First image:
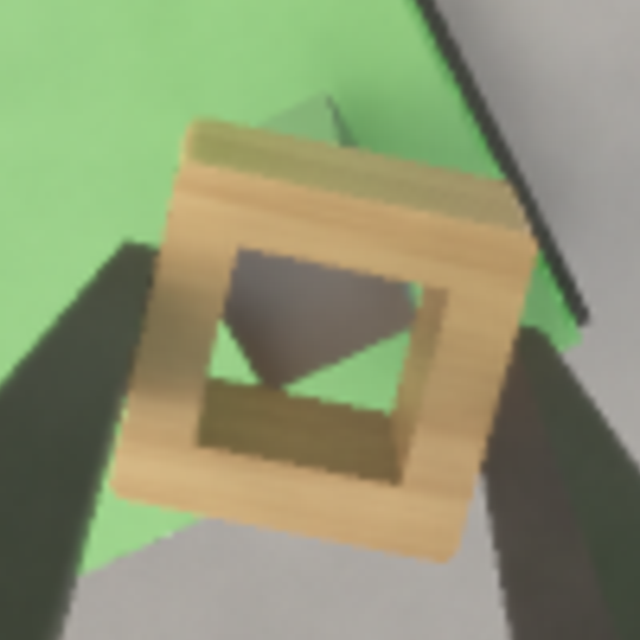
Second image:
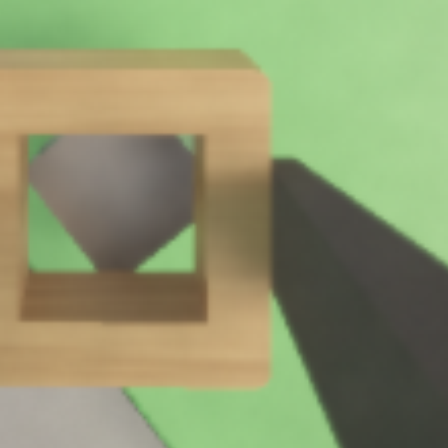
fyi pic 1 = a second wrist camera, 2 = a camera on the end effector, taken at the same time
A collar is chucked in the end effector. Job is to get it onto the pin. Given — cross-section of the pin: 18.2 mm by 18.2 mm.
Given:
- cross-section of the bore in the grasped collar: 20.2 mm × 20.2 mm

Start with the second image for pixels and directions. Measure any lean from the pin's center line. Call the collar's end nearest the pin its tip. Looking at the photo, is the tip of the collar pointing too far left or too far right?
It's pointing too far left.
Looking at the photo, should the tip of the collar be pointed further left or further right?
It should be pointed further right.
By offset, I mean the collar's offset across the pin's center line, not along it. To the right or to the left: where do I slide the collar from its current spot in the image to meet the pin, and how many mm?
To the right, 1 mm
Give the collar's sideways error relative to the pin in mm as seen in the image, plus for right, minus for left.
-1 mm
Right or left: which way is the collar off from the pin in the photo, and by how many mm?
Left, 1 mm
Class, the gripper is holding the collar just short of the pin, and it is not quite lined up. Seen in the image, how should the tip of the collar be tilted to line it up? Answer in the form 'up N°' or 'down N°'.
down 5°
